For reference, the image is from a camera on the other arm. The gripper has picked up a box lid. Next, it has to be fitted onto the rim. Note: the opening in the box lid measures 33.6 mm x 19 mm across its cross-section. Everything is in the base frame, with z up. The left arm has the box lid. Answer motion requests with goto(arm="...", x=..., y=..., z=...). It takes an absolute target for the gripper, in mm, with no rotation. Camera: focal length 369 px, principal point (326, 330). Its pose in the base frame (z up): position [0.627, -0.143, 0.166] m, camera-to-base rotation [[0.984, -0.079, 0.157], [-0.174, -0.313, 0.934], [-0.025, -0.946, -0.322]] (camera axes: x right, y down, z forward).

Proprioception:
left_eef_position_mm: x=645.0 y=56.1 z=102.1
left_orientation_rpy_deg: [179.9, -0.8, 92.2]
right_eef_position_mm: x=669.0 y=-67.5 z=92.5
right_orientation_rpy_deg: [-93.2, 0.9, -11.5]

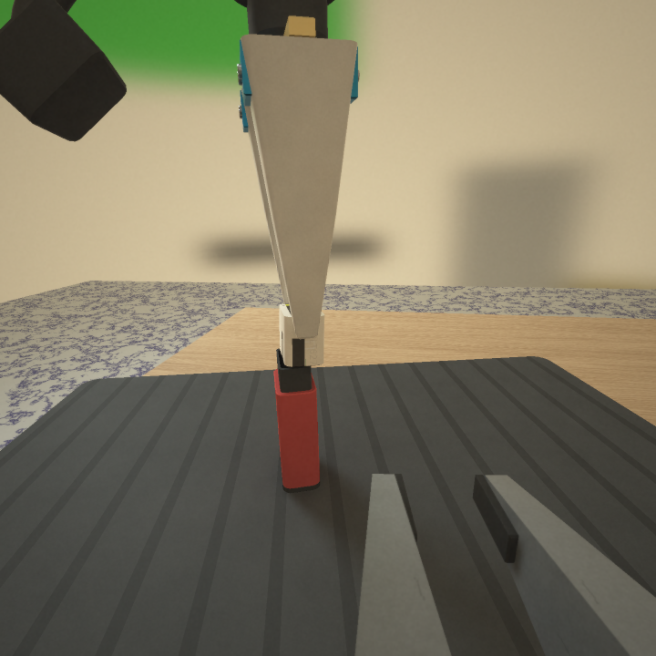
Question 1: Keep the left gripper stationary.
goto(arm="left", x=645.0, y=56.1, z=102.1)

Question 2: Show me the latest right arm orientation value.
[-93.2, 0.9, -11.5]
